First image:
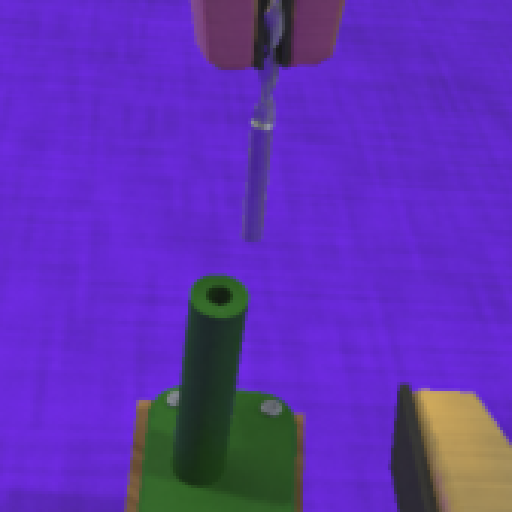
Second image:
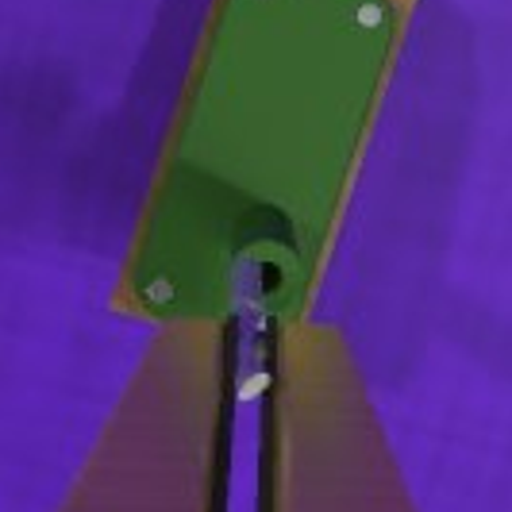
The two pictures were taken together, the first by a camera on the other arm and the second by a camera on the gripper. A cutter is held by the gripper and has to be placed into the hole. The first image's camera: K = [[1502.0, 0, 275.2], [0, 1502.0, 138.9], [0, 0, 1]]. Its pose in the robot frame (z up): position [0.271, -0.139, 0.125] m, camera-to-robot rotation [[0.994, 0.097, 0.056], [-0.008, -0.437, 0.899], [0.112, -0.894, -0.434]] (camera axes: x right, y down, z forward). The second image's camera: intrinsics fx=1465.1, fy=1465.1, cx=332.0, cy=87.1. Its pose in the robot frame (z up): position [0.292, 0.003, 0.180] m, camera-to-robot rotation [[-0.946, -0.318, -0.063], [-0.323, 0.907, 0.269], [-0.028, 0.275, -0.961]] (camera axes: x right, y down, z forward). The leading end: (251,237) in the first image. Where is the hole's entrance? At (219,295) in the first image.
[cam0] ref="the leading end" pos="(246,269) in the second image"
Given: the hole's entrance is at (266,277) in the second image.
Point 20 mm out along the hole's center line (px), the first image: (229,214)
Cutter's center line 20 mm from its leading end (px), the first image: (260,144)
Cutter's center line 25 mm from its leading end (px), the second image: (249,313)
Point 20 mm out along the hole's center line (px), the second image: (268,302)
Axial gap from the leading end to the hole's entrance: 18 mm
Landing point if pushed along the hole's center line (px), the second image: (246,250)
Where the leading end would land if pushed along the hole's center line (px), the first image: (241,309)
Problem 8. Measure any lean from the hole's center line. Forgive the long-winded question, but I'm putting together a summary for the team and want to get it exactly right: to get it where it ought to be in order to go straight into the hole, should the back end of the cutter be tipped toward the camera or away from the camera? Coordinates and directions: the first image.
Toward
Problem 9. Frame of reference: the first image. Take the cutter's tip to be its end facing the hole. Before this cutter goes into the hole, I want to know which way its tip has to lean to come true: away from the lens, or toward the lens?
Away from the lens
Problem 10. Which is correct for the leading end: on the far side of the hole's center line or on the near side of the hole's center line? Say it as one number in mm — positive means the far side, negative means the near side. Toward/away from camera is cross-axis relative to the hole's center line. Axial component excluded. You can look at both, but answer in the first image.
-3
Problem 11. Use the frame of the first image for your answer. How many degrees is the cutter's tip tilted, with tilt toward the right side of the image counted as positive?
2°
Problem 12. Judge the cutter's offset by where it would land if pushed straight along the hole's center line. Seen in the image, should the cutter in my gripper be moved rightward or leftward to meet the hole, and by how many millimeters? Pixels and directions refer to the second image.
Rightward, 3 mm
